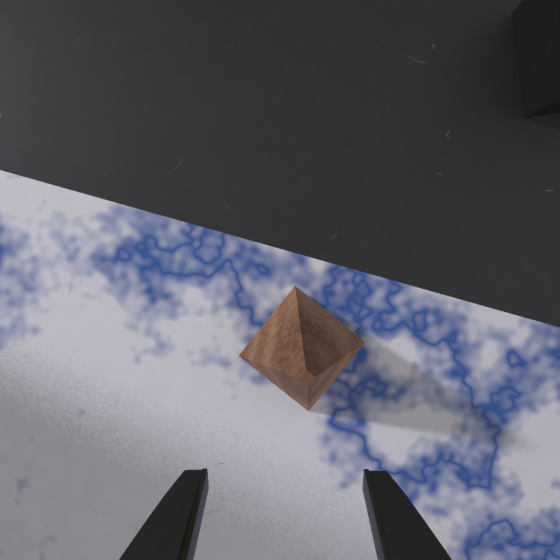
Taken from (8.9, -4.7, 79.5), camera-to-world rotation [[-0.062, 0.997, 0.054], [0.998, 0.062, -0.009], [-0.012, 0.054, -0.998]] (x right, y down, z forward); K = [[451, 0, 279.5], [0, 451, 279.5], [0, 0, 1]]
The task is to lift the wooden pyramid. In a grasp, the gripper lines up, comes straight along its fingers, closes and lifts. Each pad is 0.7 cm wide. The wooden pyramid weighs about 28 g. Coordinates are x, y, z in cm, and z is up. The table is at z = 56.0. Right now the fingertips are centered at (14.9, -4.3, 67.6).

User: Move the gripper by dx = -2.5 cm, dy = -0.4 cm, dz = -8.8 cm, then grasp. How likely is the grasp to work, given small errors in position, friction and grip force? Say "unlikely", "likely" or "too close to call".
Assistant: unlikely

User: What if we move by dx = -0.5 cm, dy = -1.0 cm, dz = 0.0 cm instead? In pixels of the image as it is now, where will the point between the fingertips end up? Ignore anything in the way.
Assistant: (250, 456)
